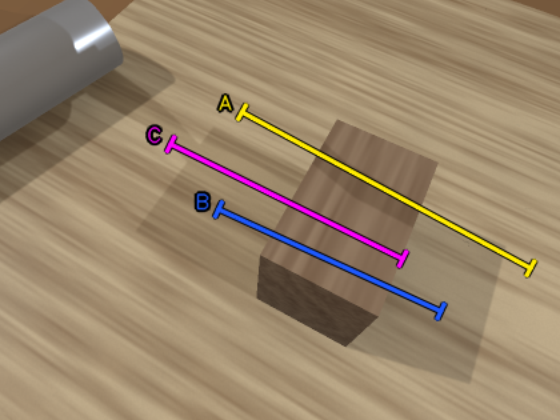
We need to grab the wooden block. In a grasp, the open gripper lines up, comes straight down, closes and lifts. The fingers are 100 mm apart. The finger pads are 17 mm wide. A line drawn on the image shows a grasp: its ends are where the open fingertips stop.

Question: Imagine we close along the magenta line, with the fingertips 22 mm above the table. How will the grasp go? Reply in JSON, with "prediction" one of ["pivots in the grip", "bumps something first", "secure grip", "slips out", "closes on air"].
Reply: {"prediction": "secure grip"}
